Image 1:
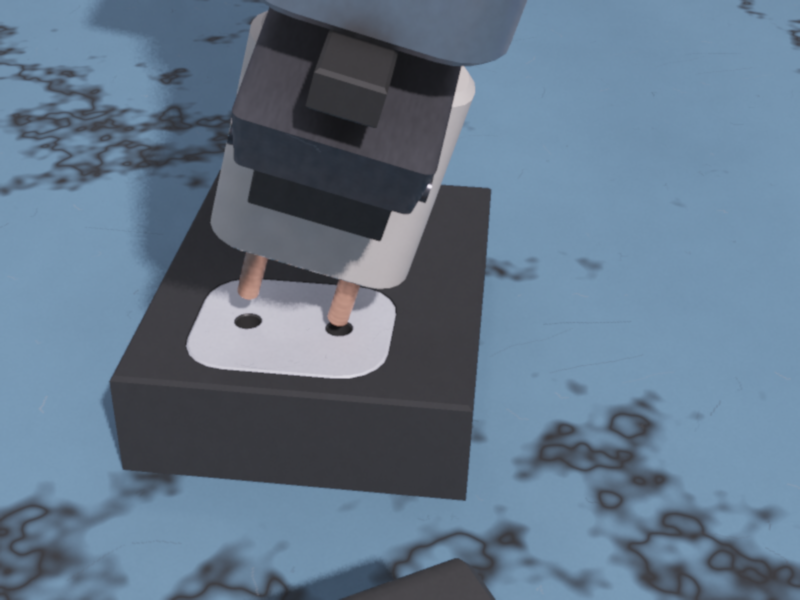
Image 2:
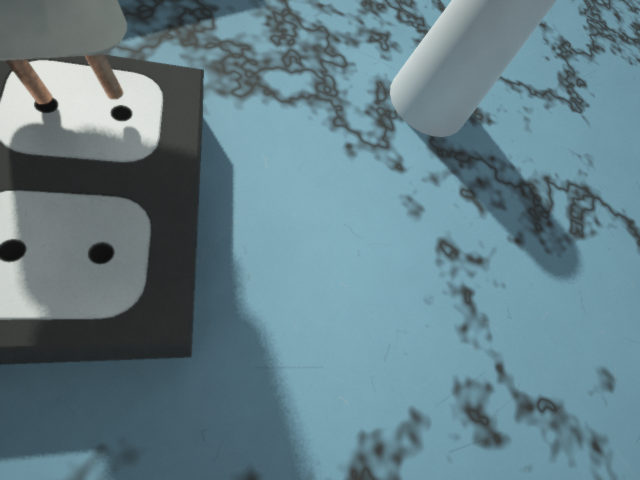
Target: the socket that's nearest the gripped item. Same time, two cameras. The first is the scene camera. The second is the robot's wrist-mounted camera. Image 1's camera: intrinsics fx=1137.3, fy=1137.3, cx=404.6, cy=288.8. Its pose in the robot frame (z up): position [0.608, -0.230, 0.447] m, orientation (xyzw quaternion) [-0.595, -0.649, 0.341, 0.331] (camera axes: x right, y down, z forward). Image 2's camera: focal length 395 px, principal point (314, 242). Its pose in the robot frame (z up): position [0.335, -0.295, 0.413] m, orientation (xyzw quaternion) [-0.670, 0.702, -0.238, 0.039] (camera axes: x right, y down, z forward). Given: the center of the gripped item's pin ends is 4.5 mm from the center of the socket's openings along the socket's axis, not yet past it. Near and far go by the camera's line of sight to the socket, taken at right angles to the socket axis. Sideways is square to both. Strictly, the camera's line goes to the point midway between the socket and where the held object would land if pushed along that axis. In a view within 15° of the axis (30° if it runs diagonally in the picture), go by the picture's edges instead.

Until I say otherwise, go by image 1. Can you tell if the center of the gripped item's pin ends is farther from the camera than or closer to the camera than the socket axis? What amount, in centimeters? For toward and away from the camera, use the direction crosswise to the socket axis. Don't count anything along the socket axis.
0.00 cm
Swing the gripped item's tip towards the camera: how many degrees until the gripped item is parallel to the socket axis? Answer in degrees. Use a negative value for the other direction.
+11
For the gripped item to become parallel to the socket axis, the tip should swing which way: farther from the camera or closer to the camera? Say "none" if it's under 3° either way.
closer
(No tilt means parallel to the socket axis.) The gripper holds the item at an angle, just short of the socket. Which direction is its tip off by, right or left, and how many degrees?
Left, 13 degrees
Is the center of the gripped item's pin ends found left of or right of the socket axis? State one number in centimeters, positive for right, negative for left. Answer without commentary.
0.00
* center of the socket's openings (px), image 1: (293, 324)
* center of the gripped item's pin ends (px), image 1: (292, 306)
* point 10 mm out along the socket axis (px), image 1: (292, 283)
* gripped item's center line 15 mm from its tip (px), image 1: (308, 252)
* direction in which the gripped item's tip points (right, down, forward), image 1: [-0.27, 0.71, 0.65]
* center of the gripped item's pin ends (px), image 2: (80, 97)
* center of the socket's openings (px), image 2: (84, 109)
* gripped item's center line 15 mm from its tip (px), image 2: (48, 46)
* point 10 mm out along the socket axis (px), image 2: (75, 82)
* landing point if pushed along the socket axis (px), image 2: (85, 109)
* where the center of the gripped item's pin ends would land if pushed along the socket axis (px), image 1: (293, 324)
